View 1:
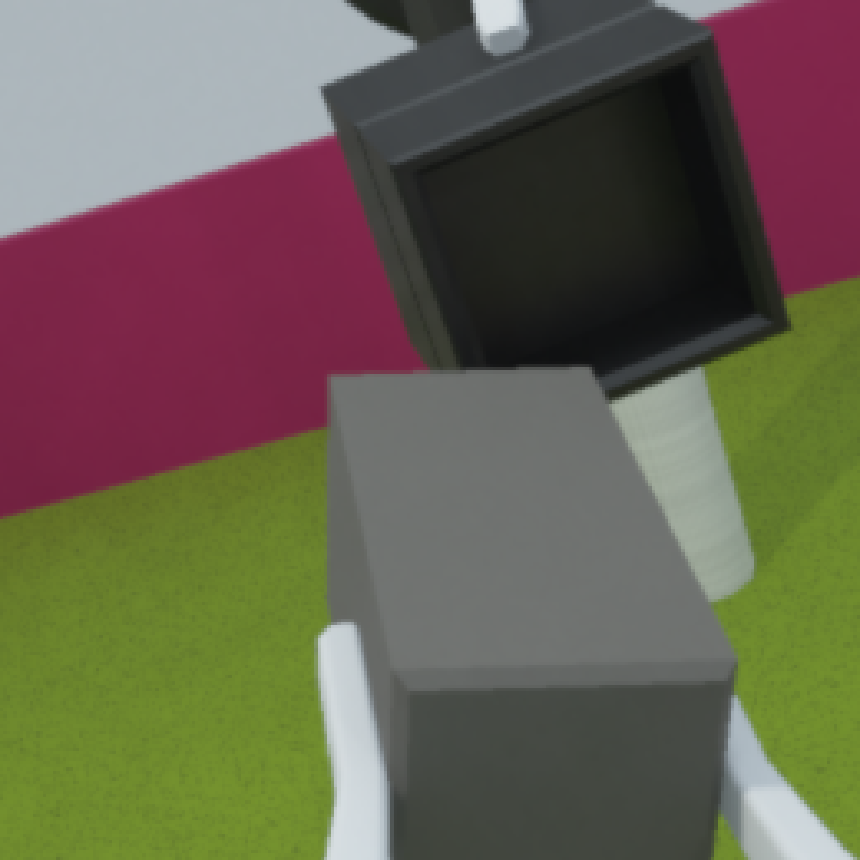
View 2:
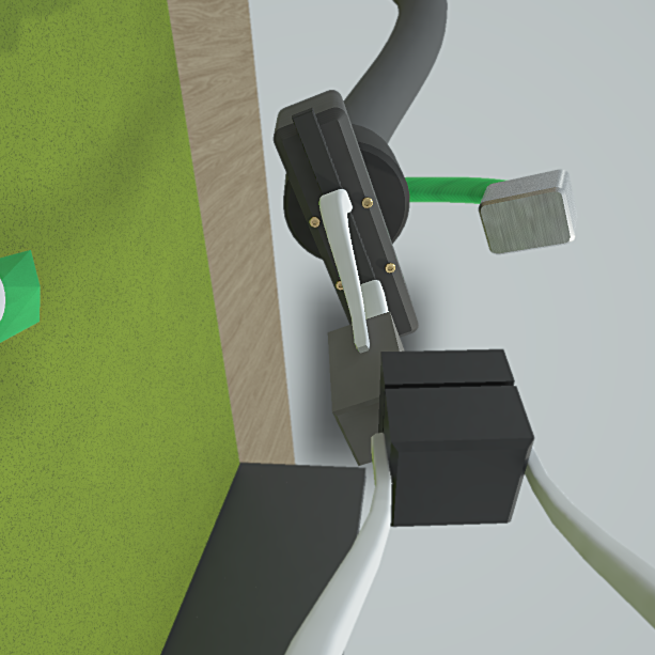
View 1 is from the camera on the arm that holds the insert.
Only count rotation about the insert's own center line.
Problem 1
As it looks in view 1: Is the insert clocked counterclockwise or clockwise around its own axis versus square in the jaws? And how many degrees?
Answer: 0.0 deg
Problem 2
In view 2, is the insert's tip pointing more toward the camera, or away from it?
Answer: Toward
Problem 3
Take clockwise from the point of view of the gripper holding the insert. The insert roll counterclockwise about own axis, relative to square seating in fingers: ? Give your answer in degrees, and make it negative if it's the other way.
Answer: 0.0
